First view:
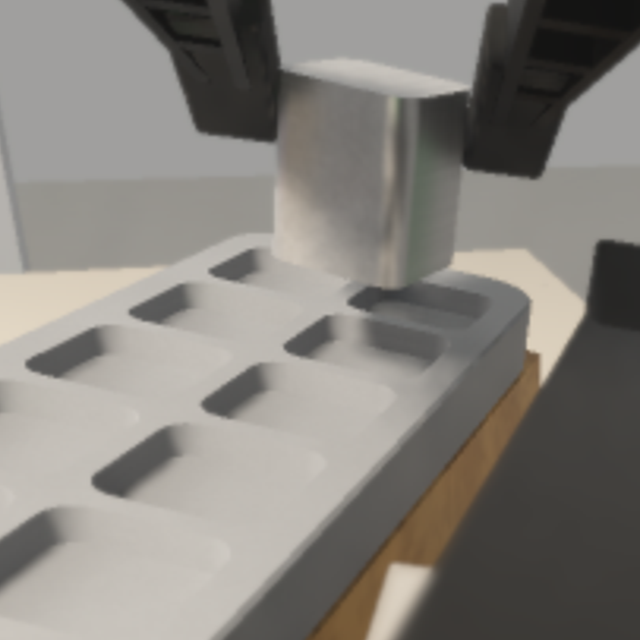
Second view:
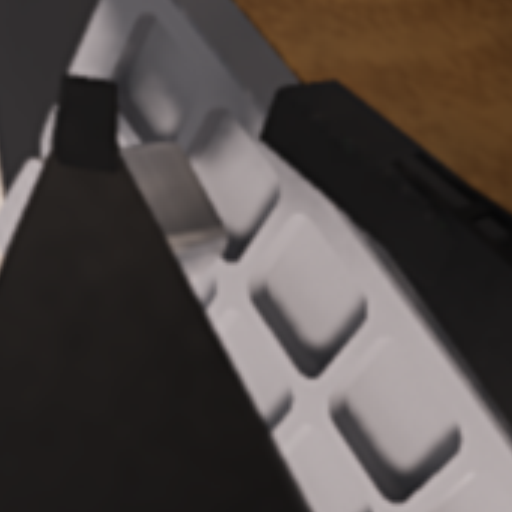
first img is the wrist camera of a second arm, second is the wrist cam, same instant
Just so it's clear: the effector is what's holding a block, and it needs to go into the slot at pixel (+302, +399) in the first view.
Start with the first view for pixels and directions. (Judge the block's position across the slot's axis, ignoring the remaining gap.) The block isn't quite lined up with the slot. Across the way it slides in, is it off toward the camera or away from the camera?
away
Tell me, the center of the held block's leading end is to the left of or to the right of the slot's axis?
Right
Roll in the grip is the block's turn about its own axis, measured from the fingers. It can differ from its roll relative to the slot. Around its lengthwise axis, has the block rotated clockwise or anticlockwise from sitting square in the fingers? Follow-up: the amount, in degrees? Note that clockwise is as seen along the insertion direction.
27° clockwise
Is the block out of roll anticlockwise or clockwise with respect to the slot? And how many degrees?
8° clockwise
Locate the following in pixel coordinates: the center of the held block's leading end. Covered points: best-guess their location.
(365, 258)
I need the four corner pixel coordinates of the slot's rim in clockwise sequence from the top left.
(188, 409), (263, 357), (405, 390), (346, 446)
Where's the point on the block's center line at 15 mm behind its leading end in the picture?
(373, 146)
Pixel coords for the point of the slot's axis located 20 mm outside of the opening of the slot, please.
(309, 247)
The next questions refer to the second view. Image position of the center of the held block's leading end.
(172, 221)
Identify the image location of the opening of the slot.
(304, 298)
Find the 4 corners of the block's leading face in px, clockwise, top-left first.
(172, 131), (233, 241), (171, 308), (117, 204)
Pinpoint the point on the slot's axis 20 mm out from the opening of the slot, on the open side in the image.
(204, 325)
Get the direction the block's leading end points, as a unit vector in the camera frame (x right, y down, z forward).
[0.82, -0.16, 0.55]
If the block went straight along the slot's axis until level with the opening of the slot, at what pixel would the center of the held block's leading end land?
(243, 207)
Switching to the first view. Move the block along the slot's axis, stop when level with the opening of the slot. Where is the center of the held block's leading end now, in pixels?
(358, 356)
